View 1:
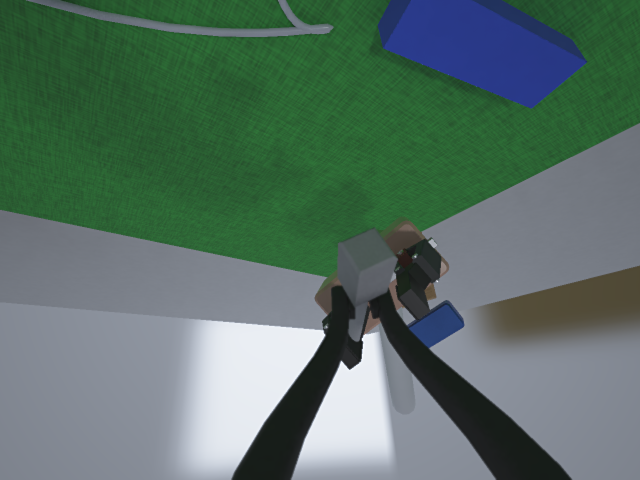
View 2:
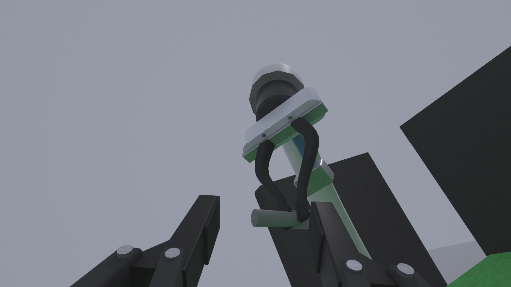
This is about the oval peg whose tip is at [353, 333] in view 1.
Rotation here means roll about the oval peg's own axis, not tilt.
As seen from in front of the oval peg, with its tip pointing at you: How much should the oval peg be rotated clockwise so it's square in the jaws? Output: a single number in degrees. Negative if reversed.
-25
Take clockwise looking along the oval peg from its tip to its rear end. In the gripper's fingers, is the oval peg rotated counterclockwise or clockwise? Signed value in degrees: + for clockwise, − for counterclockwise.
25
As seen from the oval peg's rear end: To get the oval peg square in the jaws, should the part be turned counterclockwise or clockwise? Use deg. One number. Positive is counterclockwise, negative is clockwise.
-25
